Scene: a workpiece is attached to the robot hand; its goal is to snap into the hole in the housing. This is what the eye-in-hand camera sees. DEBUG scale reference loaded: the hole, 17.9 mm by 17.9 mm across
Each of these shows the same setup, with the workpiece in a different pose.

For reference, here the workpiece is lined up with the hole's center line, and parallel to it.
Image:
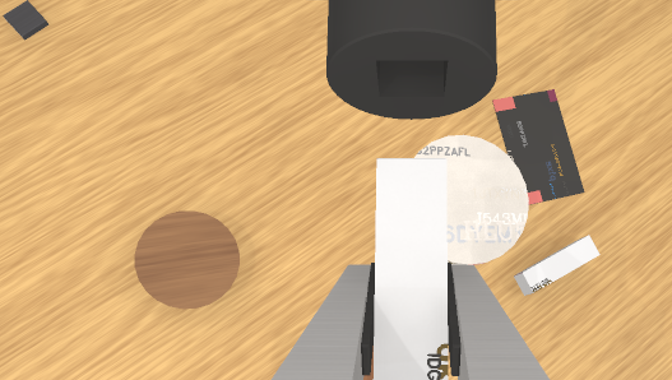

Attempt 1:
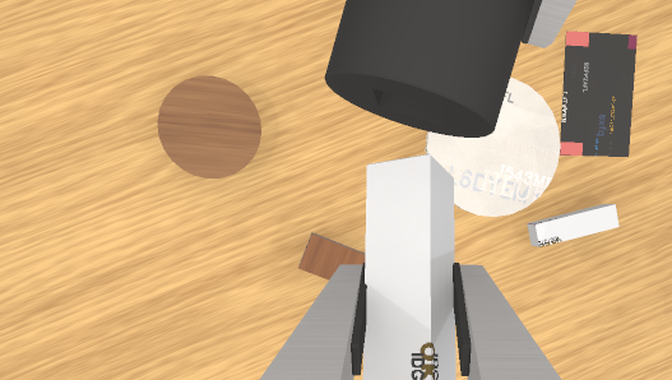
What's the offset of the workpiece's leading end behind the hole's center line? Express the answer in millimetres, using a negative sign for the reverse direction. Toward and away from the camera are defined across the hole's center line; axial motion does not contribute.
0
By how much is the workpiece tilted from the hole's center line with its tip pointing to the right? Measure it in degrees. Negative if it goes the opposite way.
-15
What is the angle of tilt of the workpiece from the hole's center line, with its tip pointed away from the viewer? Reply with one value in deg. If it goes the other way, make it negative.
15
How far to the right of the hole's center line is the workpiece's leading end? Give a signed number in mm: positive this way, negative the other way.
5
